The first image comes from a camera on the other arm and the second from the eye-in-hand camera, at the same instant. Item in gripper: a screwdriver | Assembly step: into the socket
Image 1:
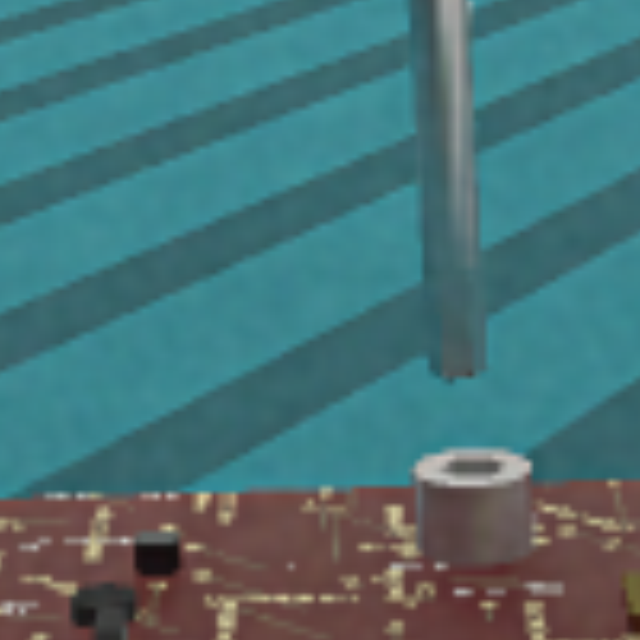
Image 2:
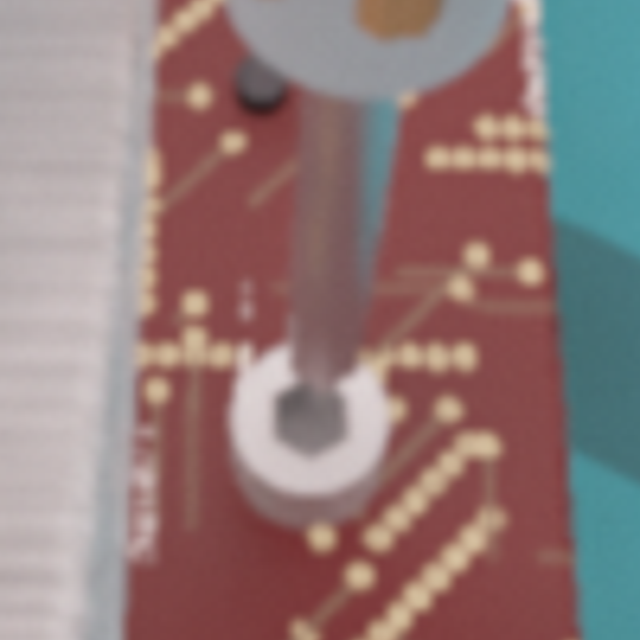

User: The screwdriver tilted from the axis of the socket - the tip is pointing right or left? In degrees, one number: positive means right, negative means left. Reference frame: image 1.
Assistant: 1.1

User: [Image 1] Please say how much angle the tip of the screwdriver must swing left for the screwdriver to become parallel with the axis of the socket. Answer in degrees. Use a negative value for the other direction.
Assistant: 1.1

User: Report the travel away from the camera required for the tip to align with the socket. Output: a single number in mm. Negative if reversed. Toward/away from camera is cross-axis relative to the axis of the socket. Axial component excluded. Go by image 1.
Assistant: -0.6
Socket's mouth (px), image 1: [472, 467]
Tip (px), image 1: [458, 373]
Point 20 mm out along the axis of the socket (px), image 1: [465, 250]
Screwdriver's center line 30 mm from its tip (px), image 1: [440, 41]
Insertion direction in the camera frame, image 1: [0.05, 0.98, 0.20]
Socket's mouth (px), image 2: [310, 417]
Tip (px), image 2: [323, 355]
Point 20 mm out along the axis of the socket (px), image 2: [317, 301]
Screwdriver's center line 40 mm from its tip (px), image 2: [356, 56]
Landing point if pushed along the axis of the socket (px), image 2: [319, 403]
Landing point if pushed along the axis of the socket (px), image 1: [461, 465]

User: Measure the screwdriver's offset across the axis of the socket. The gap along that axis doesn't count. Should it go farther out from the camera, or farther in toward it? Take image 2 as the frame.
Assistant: Farther in toward the camera, 1.0 mm.
